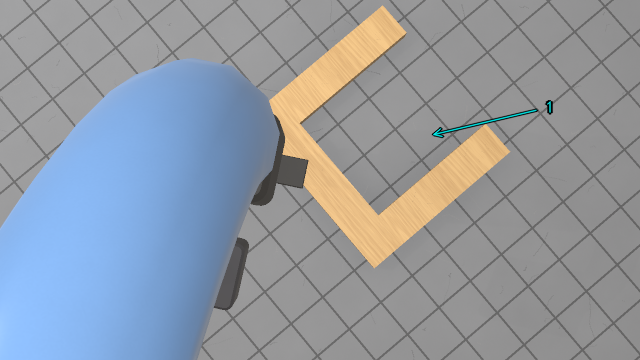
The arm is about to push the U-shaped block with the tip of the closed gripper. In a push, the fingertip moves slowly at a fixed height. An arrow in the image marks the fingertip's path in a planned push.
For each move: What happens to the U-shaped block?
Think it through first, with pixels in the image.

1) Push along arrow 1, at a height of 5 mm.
Center of mass: (364, 147)
Path: (536, 110) to (433, 134)
Looking along the push, its line passes 2 mm left of the center of mass.
That leaves almost no lever to turn it.
Answer: It slides along with almost no turn.
